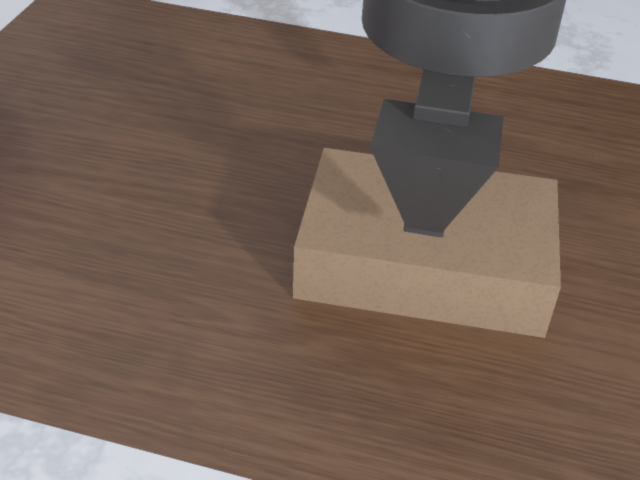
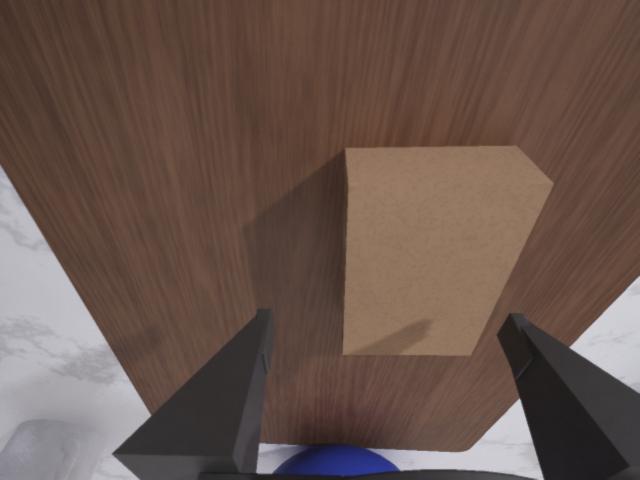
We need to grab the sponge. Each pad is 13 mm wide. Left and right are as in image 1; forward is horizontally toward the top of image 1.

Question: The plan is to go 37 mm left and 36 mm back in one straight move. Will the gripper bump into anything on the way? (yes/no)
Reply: no
